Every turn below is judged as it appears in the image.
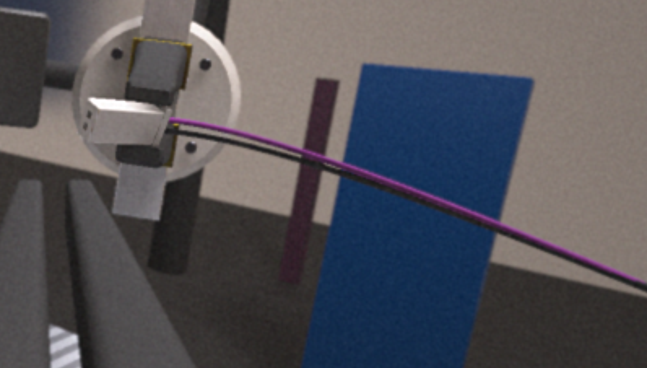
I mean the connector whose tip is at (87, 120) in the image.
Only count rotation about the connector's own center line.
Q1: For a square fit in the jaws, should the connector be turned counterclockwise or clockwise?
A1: counterclockwise
